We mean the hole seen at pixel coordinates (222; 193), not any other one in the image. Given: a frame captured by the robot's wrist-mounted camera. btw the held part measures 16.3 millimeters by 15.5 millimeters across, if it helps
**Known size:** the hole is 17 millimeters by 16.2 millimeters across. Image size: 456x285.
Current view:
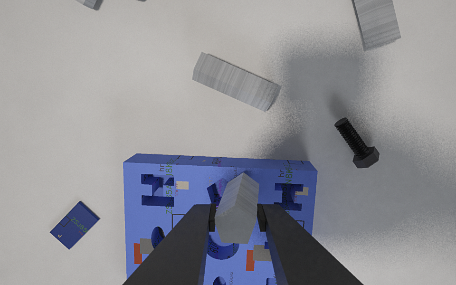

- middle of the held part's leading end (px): (243, 188)
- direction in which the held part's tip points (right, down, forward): [0.12, -0.19, 0.97]
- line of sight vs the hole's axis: 21°
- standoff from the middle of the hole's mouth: 4.7 mm
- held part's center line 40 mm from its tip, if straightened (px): (242, 222)
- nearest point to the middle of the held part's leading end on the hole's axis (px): (221, 196)
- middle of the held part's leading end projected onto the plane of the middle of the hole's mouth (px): (243, 185)
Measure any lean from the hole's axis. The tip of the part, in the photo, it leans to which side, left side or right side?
right
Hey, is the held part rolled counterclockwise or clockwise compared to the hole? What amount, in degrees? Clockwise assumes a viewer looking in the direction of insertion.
counterclockwise, 2°
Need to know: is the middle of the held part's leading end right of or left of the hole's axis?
right
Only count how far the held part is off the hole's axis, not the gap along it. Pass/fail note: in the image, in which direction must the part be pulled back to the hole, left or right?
Left
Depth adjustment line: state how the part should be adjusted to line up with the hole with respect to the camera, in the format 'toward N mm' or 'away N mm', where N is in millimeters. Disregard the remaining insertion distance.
away 6.1 mm
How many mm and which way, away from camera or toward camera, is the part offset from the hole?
6.1 mm toward the camera.
